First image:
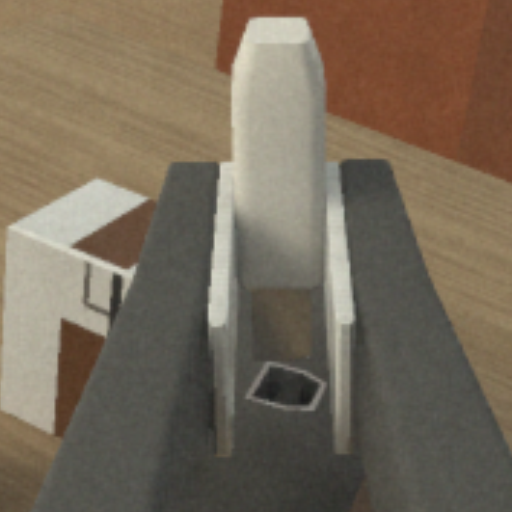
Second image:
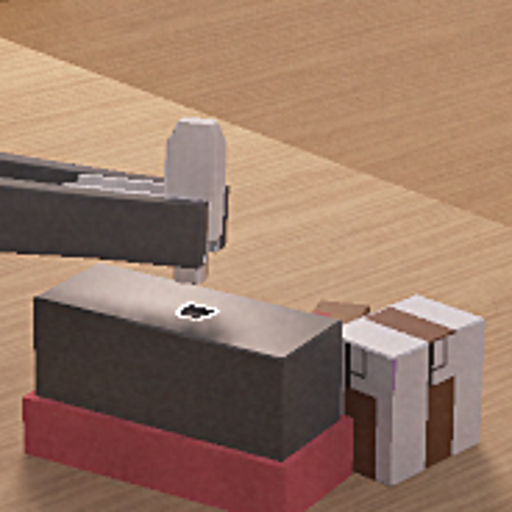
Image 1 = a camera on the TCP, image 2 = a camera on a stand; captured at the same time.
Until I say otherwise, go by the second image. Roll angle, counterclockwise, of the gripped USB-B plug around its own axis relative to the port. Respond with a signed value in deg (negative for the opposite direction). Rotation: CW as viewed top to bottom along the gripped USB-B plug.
18

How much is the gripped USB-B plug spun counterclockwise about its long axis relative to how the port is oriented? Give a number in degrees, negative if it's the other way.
18

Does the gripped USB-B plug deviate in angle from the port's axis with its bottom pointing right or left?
Left

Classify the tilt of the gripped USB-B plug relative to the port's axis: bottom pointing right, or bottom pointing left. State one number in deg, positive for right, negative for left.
-3

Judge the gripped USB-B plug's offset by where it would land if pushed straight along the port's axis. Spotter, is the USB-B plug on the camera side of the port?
No

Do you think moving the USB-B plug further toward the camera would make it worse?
No

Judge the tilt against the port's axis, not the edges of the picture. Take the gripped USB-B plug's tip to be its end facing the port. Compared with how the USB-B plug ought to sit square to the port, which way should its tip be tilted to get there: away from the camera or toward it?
Away from the camera

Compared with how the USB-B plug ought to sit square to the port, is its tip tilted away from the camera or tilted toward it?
Toward it

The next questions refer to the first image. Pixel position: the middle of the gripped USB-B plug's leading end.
[281, 345]

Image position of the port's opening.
[288, 388]

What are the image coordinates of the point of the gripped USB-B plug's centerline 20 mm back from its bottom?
[280, 206]

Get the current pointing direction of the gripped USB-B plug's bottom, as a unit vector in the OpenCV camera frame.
[0.00, 0.90, 0.44]

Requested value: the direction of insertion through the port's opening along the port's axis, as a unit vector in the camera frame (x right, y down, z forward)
[-0.13, 0.88, 0.45]

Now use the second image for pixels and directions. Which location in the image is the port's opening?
[195, 312]

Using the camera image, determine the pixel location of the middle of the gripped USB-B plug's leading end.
[189, 280]

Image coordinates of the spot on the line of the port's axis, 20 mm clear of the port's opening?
[195, 240]

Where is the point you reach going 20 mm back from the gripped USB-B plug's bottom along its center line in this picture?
[193, 206]

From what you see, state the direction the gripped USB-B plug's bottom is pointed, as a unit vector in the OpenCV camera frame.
[-0.08, 0.97, 0.22]

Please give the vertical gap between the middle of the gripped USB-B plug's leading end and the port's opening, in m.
0.008

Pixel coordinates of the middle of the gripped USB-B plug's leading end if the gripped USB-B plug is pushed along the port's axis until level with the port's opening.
[189, 308]

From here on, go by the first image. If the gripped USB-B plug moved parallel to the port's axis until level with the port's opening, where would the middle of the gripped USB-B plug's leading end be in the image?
[274, 396]
